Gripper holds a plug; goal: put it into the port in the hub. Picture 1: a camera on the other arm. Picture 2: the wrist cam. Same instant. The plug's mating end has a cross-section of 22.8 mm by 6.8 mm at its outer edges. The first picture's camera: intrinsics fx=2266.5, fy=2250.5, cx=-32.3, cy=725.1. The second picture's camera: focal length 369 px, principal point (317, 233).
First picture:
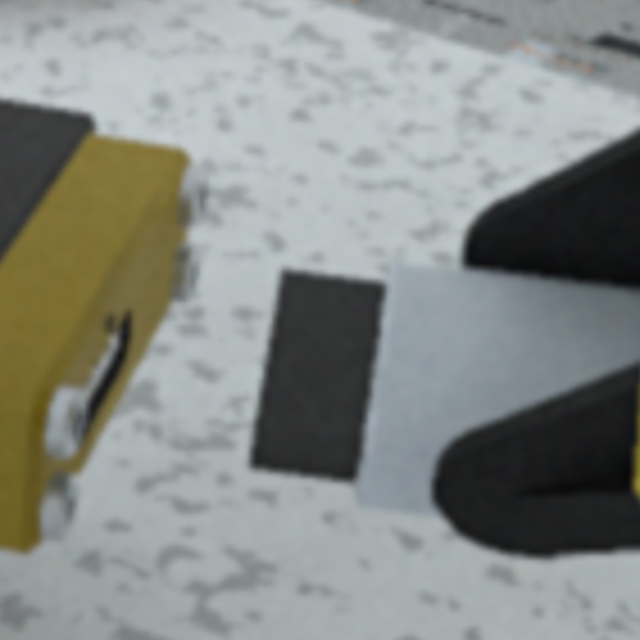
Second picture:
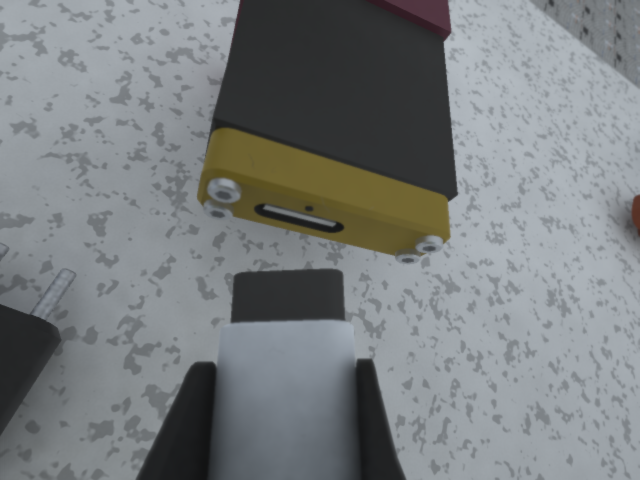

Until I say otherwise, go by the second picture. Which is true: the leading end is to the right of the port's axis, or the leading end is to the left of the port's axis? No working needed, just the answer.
left
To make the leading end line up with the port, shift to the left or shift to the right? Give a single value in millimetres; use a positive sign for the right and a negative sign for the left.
1.2
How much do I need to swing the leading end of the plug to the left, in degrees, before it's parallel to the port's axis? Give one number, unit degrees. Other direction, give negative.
-6
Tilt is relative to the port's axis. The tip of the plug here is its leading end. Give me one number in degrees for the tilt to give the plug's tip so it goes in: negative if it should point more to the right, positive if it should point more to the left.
-6°
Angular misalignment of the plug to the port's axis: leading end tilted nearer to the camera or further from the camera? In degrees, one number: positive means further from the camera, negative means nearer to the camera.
-2
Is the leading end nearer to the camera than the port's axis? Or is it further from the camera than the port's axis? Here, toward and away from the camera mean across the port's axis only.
nearer
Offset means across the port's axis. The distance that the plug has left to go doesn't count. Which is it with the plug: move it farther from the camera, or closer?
Move it farther from the camera, 6.9 mm.
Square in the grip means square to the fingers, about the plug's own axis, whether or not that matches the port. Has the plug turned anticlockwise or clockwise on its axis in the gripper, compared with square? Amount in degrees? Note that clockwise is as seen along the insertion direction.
4° anticlockwise
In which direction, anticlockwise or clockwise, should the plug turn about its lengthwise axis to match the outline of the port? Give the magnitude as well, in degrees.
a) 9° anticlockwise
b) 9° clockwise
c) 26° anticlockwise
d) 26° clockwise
d
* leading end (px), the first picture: (264, 367)
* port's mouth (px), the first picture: (103, 378)
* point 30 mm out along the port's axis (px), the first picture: (393, 432)
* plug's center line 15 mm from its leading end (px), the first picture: (417, 388)
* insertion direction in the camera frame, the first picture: [-0.95, -0.22, 0.22]
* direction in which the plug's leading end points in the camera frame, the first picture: [-0.98, -0.16, 0.13]
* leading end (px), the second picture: (288, 274)
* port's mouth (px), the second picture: (300, 219)
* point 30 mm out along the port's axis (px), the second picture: (285, 345)
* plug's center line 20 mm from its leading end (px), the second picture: (286, 377)
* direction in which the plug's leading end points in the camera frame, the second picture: [-0.02, -0.92, 0.38]
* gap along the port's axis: 16.8 mm
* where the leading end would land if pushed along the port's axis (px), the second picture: (296, 204)
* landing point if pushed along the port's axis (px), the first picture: (100, 337)
